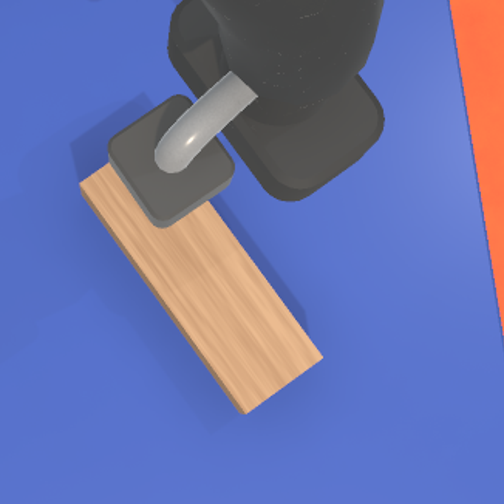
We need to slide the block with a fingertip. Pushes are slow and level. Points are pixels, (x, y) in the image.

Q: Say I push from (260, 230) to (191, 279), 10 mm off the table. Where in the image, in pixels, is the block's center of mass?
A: (198, 273)

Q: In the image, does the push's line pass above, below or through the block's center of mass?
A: Through it

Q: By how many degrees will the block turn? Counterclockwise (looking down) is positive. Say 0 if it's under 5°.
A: 0
